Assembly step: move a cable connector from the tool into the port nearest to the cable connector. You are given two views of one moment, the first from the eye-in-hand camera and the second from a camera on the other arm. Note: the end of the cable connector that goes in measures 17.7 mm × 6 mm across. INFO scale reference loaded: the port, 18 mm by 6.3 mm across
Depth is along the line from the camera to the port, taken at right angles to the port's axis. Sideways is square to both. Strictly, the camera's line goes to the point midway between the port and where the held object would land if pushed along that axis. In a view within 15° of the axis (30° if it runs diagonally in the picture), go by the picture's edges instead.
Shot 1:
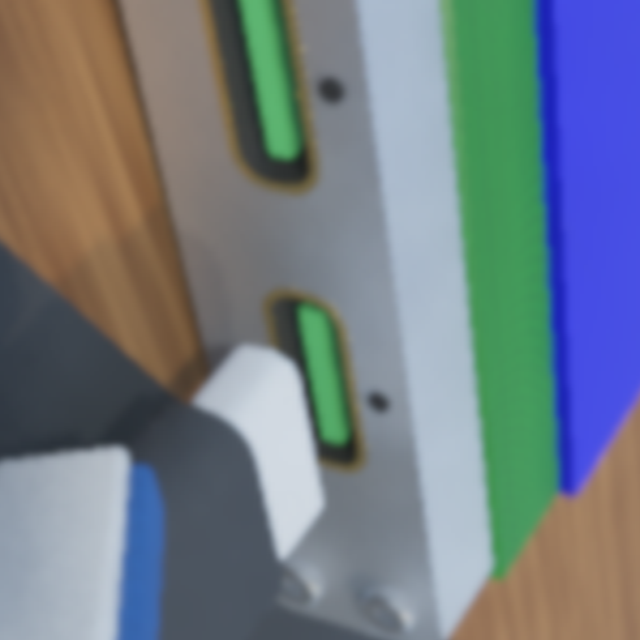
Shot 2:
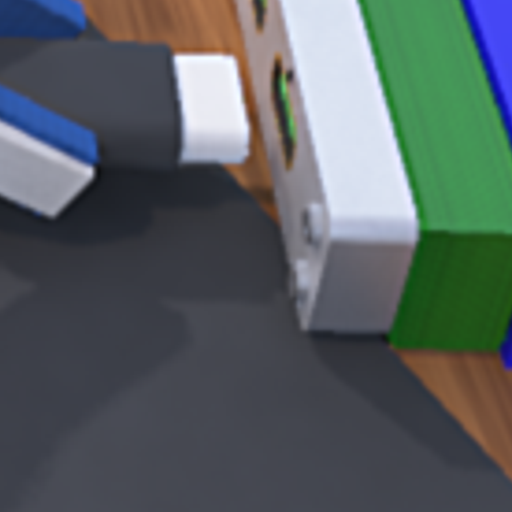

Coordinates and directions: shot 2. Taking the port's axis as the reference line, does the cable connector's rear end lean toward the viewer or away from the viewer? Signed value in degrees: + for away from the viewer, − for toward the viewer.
0
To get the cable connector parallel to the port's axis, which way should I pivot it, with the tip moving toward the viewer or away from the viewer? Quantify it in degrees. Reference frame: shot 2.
0°
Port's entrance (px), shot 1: (316, 384)
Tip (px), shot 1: (279, 431)
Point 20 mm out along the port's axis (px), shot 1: (190, 545)
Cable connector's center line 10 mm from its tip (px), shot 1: (216, 512)
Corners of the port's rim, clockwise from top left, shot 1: (266, 290), (335, 306), (362, 472), (299, 454)
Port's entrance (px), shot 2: (283, 110)
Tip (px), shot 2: (238, 109)
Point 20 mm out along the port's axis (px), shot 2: (135, 105)
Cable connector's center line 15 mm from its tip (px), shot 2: (127, 105)
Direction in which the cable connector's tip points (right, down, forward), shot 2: [1.00, 0.04, 0.04]
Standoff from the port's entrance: 6 mm
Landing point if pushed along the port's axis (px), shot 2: (283, 110)
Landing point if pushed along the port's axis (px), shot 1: (316, 384)
